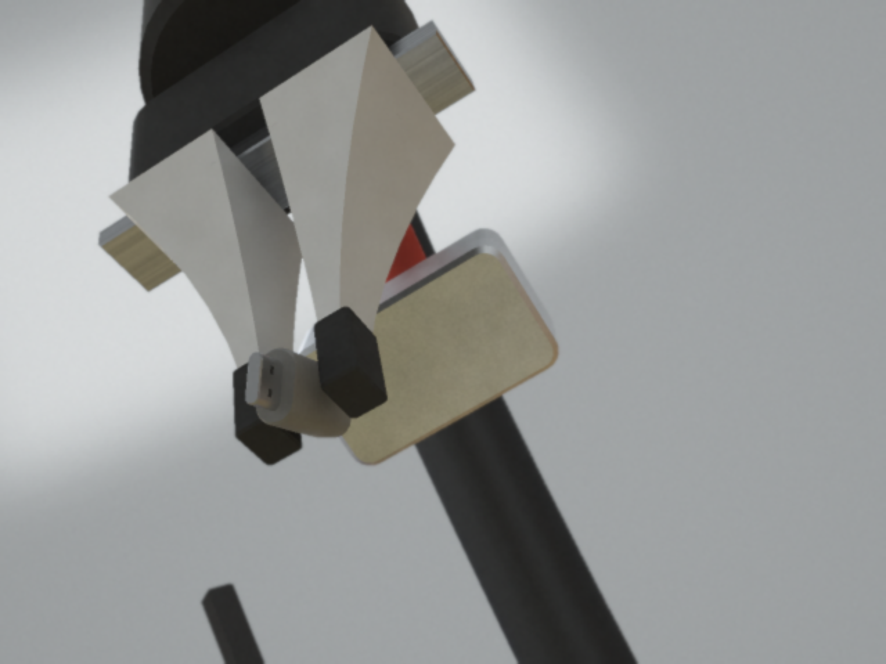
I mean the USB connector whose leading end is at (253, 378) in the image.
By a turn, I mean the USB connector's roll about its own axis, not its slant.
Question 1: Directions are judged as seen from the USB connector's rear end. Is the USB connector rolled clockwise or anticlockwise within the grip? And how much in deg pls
Anticlockwise, 28 deg

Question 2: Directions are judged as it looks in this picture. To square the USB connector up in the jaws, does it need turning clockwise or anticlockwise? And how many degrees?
Anticlockwise, 28 deg

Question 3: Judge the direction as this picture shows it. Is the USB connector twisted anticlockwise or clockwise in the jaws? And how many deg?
Clockwise, 28 deg
